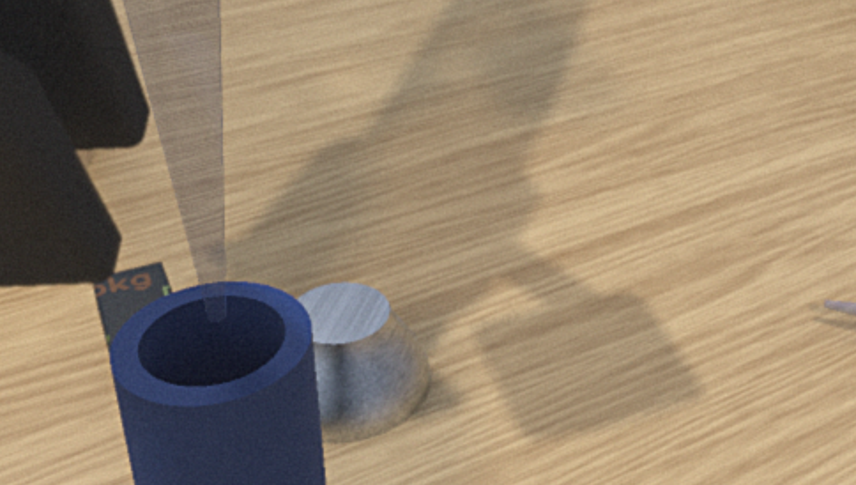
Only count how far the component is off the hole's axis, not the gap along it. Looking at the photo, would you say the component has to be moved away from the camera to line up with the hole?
Yes
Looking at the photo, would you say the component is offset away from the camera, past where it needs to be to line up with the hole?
No
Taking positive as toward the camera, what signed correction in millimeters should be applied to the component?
-1.2 mm
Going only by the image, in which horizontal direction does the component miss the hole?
Rightward
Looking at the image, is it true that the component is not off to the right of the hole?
No
